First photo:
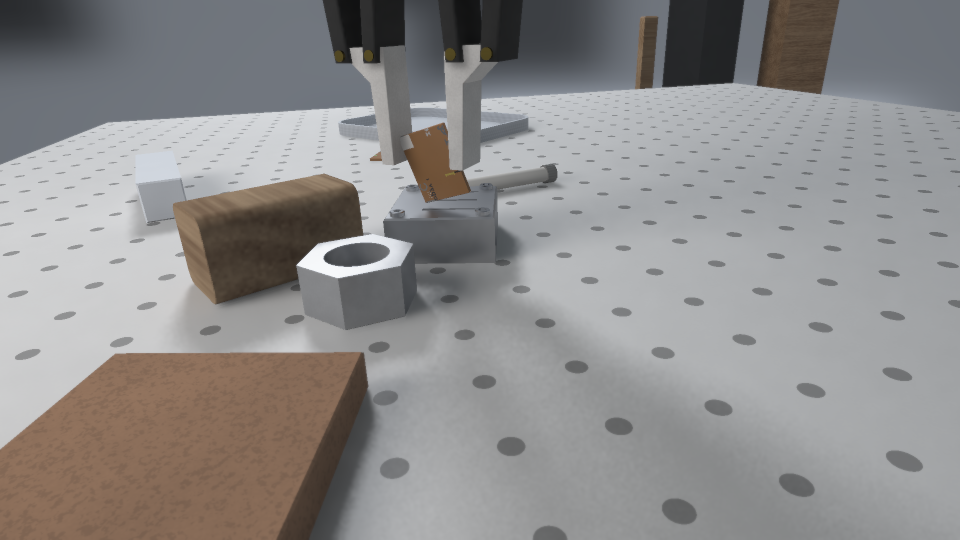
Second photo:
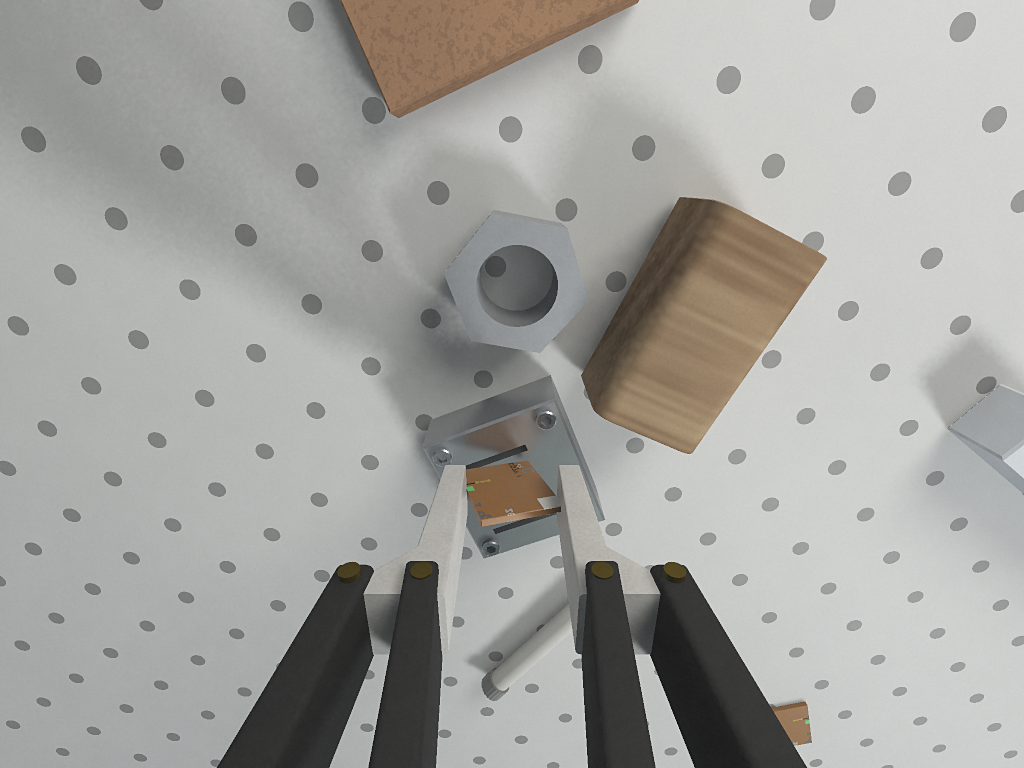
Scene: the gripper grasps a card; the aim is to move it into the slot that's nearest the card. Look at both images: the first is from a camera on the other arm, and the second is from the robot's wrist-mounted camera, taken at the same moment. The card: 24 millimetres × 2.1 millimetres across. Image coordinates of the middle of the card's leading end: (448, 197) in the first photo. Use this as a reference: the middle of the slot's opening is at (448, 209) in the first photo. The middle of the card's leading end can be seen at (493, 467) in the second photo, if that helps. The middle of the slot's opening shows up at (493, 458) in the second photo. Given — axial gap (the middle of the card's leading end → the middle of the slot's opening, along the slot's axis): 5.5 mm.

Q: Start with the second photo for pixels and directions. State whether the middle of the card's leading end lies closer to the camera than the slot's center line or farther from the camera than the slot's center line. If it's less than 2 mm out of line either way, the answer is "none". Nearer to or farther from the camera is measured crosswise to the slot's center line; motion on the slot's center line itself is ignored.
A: none
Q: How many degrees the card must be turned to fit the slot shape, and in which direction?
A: 22° counterclockwise
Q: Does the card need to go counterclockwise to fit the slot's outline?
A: Yes
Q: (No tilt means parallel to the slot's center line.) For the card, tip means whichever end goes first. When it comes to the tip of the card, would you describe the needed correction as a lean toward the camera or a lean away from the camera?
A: Toward
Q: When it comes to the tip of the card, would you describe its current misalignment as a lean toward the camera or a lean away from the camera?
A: Away
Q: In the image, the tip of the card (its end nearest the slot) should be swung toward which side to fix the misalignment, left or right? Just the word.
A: right
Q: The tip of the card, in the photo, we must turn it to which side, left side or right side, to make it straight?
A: right
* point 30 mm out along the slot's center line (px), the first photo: (444, 142)
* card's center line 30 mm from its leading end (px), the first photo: (422, 134)
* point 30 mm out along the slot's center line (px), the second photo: (490, 514)
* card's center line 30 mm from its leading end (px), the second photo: (521, 512)
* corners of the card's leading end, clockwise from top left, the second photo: (458, 470), (527, 460), (527, 465), (458, 476)
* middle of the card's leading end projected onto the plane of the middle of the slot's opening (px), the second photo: (494, 459)
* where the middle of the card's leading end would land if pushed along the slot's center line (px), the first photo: (448, 208)
